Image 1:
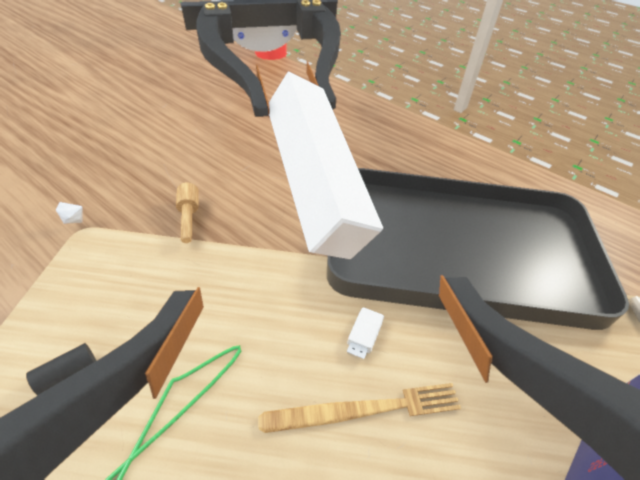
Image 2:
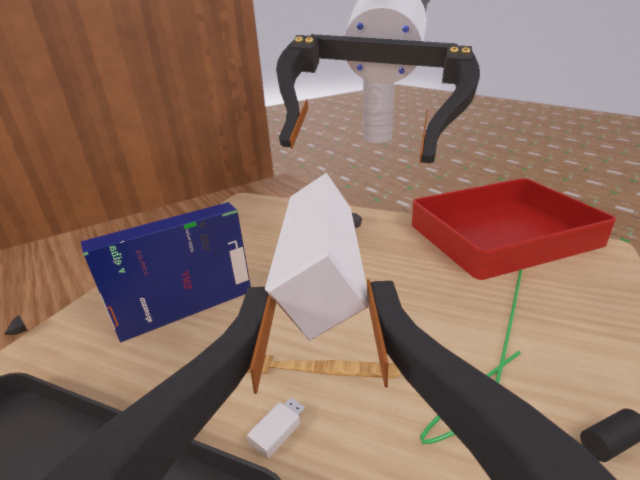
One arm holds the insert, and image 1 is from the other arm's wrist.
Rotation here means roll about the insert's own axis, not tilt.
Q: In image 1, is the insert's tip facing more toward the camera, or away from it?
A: toward
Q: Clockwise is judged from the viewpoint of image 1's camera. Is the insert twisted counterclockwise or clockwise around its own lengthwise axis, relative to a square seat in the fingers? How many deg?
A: 31° clockwise
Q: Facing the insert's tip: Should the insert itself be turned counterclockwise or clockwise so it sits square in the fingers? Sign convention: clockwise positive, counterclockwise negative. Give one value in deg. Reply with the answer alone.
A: -31
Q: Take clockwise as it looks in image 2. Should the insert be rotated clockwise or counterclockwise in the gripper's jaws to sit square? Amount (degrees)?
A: 31° clockwise
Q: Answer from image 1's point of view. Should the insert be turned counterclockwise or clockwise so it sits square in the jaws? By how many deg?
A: 31° counterclockwise
